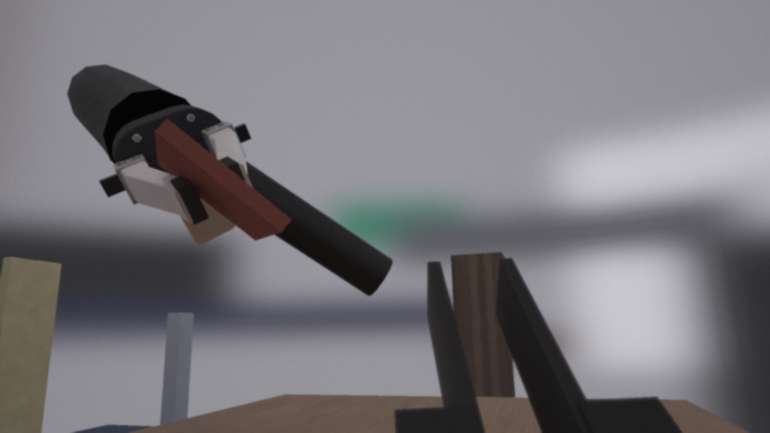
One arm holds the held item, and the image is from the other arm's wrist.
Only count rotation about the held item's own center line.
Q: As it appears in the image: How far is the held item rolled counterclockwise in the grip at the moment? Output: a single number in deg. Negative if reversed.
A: +25
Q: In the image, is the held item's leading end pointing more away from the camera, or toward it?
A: Toward
